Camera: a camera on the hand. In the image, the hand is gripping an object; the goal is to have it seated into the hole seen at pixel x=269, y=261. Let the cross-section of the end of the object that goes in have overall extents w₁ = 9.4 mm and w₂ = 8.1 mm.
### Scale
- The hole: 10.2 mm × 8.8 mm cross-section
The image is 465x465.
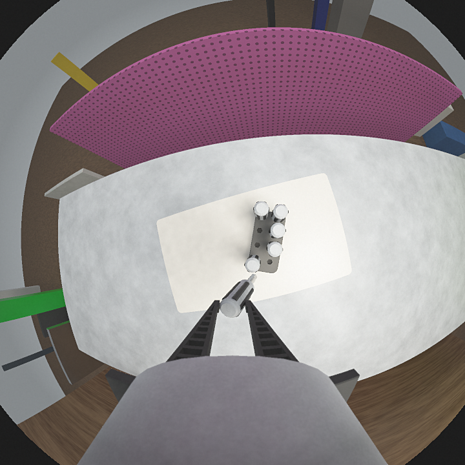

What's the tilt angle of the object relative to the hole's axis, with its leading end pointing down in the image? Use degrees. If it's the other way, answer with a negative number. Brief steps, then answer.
Leading end at [254, 276]
50 mm back along its center line: [242, 292]
If it were straight, that would be at [251, 285]
The difference has a component of 7.3 px down in the image
At about 0.89 px/mm, that's 7.3 / 0.89 = 8.2 mm
Its back end leans asin(8.2 / 50) = 9° that way, so its leading end points up in the image
Final answer: -9
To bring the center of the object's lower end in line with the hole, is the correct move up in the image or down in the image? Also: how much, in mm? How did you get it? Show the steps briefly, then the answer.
Leading end at [254, 276], hole at [269, 261]
Gap along the axis ≈ 78.2 mm
Pushed straight in, it lands at [256, 268]
Its miss has a component of 6.2 px down in the image
Scale that way ≈ 0.56 px/mm
Offset = 6.2 / 0.56 = 11.1 mm
Final answer: 11.1 mm up
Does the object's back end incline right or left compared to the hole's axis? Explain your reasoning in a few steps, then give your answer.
Leading end at [254, 276]
50 mm back along its center line: [242, 292]
If it were straight, that would be at [251, 285]
The difference has a component of 9.6 px left
At about 0.93 px/mm, that's 9.6 / 0.93 = 10.3 mm
Its back end leans asin(10.3 / 50) = 12° that way, so its leading end points right
Final answer: Left
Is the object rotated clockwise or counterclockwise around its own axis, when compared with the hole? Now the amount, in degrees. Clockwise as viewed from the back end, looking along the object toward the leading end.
Unclear from this view: somewhere between 22° clockwise and 22° counterclockwise. I'd look again from closer, or from another side.
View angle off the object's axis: 25°
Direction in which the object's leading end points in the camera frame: [0.37, -0.12, 0.92]
